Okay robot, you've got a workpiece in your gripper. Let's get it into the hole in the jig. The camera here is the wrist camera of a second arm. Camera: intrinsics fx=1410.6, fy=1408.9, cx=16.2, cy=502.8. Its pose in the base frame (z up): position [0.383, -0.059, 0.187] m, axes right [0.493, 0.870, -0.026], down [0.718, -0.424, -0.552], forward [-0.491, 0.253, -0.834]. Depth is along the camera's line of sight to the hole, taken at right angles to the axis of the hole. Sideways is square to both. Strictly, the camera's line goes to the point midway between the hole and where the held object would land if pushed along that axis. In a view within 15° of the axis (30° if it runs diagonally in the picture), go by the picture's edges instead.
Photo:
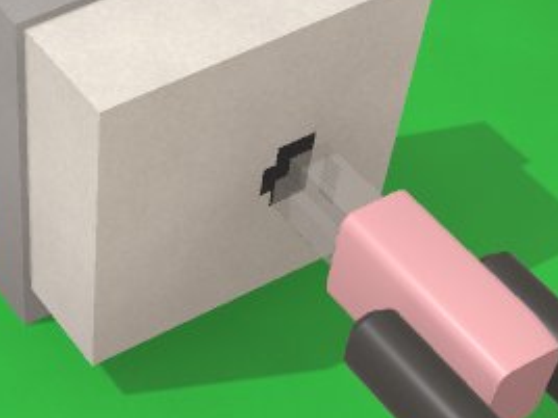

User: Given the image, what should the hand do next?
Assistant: It's lined up and straight, so push it straight in.
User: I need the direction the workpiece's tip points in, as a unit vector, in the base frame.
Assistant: [-1.00, -0.01, 0.00]
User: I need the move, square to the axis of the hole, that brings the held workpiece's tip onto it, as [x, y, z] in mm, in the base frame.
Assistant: [0.0, -0.1, -0.1]
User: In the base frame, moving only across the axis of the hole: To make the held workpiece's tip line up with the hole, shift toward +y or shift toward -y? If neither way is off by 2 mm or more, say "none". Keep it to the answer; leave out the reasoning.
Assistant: none
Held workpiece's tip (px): (302, 178)
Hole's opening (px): (292, 169)
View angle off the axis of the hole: 58°
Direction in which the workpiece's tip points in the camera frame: [-0.50, -0.72, 0.49]
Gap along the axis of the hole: 2 mm
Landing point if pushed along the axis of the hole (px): (292, 169)
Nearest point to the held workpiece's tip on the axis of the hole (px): (301, 179)
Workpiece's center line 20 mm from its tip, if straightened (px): (384, 261)
